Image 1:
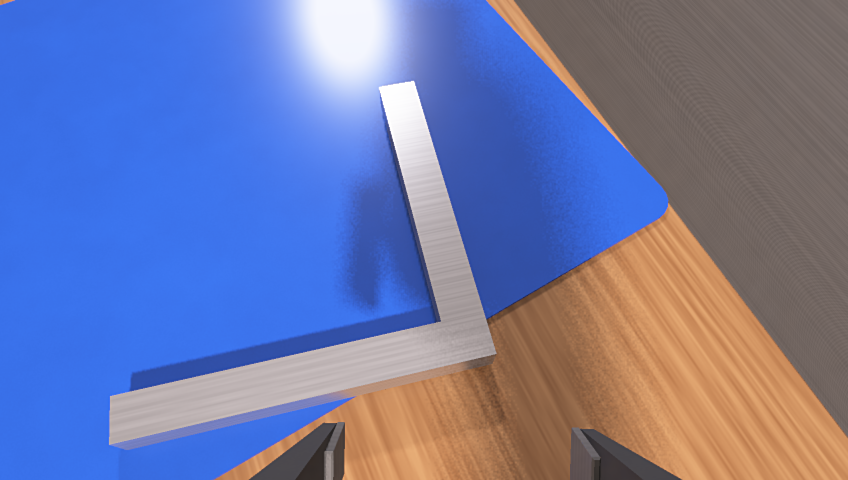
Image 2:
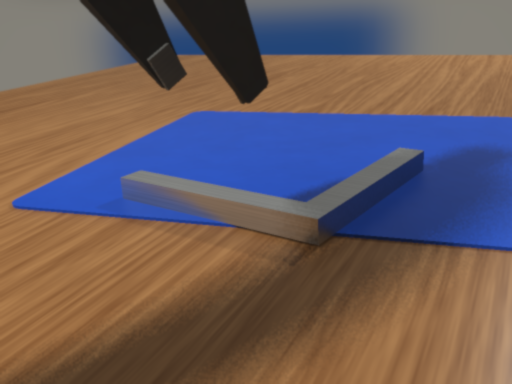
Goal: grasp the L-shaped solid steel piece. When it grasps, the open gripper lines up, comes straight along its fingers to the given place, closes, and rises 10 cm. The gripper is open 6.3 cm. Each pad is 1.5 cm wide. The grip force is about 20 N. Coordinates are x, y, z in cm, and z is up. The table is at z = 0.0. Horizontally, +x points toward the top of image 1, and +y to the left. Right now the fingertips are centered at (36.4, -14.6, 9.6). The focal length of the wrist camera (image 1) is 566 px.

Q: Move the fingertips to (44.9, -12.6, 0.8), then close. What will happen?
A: A finger hits the L-shaped solid steel piece on the way in.

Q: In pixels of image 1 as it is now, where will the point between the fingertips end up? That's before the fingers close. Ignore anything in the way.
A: (402, 290)

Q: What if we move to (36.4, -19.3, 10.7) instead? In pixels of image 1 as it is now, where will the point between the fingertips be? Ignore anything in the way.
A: (638, 445)
